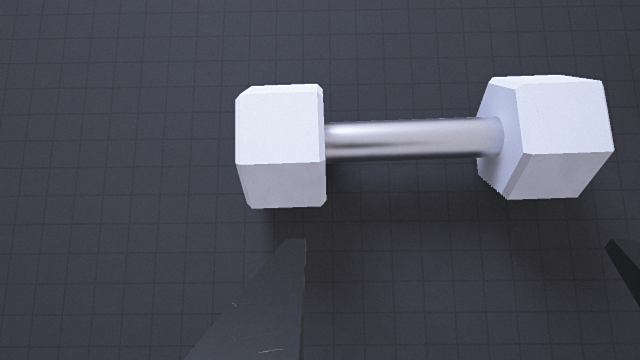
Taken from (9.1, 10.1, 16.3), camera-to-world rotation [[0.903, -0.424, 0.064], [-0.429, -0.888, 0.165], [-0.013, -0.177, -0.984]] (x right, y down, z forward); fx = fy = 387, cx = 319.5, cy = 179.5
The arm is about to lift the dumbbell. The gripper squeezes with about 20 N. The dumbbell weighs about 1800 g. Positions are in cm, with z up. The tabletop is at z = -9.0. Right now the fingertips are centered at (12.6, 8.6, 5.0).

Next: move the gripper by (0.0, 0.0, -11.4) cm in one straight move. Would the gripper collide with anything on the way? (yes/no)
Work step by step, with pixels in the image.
Path of the gripper's tip: (456, 243) to (390, 246)
Height above the table: 14.0 cm to 2.5 cm
Nothing is in the way.
Answer: no
